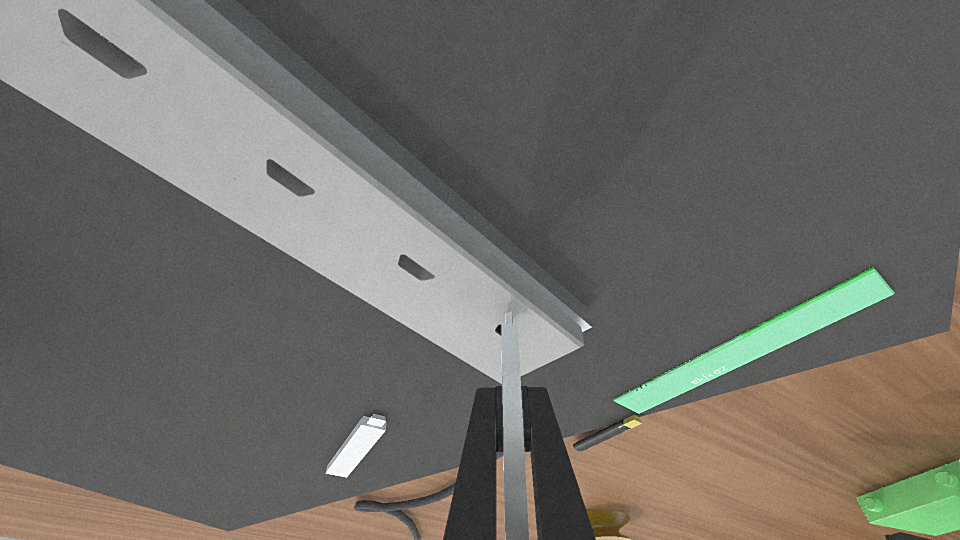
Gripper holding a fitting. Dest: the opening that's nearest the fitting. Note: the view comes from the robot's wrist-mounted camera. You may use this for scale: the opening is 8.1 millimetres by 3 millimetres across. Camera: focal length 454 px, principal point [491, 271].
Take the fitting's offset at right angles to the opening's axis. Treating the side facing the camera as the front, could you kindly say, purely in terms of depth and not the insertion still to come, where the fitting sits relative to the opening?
In front of it
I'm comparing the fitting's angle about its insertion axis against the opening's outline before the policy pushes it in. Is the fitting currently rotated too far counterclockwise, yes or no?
No.
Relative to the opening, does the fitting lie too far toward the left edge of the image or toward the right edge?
It lies too far toward the right edge.
